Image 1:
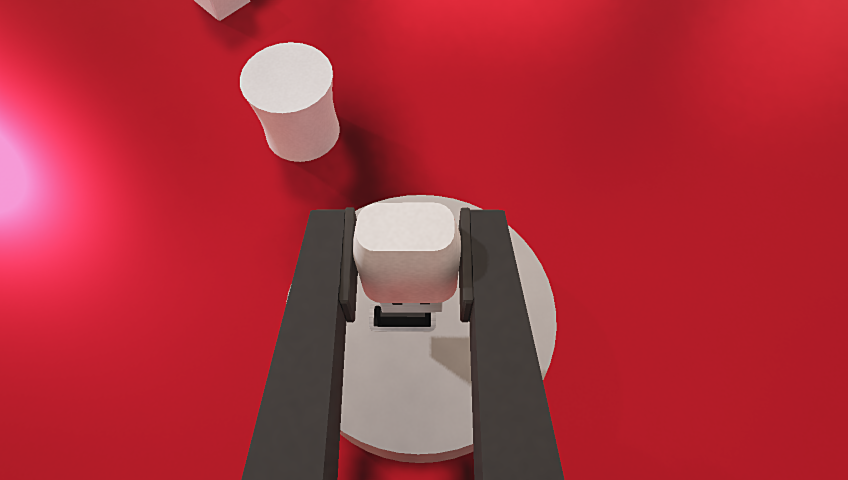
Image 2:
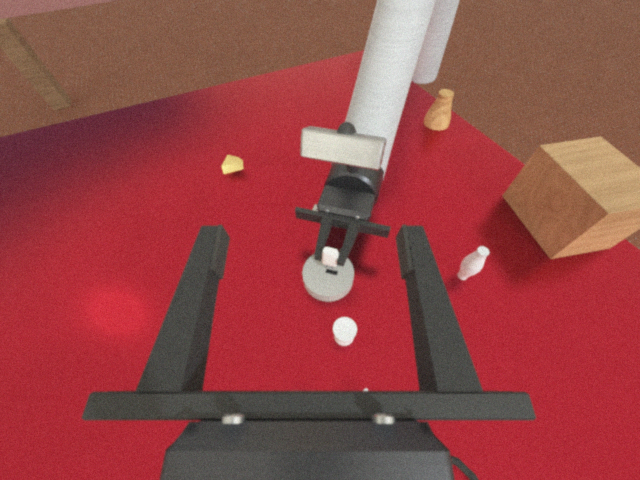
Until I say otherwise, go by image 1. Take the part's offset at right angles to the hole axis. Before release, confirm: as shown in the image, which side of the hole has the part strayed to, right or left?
Right
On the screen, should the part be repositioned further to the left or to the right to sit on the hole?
It should be repositioned further to the left.
